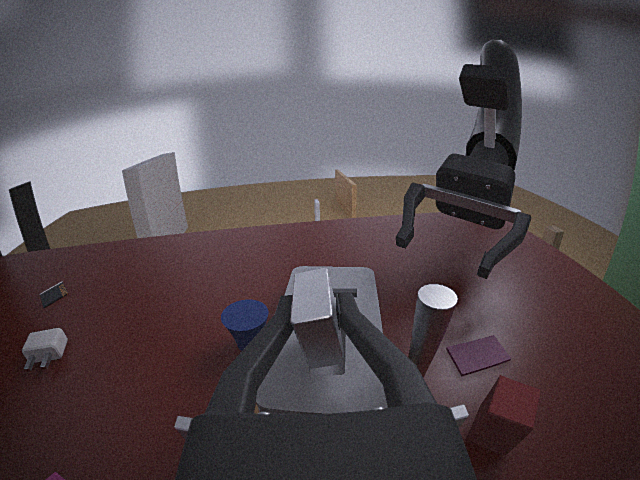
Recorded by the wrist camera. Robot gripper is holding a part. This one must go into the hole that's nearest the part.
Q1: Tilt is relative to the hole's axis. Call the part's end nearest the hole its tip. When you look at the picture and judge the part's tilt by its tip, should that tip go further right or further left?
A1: The tip should go further left.
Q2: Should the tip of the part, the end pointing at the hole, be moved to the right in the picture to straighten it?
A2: No
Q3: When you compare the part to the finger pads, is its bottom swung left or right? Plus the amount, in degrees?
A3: 11° right
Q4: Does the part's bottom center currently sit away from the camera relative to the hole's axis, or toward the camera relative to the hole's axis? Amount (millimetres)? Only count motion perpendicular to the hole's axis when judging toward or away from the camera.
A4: 4.3 mm toward
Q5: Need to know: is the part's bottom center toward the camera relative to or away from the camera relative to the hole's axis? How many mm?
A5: 4.3 mm toward
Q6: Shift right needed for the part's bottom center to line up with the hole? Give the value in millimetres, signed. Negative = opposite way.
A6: 2.4
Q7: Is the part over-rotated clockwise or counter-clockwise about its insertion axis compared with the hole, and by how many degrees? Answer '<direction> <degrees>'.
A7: counter-clockwise 7
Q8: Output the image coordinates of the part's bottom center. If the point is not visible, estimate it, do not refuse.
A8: (325, 338)
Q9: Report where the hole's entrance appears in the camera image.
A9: (329, 346)
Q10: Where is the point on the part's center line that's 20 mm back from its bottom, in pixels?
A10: (317, 314)
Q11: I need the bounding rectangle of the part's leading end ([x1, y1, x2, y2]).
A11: [309, 313, 344, 368]
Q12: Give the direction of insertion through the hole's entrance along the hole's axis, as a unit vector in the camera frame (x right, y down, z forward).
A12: [0.03, 0.90, 0.43]
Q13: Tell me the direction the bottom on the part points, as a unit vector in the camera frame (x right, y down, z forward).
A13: [0.23, 0.88, 0.42]
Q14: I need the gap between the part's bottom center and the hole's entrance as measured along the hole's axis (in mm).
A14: 11.9
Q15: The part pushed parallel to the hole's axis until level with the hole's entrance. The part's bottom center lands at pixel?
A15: (325, 351)
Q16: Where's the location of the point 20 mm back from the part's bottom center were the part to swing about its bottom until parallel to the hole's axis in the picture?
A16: (324, 313)
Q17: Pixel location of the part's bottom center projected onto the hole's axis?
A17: (329, 333)
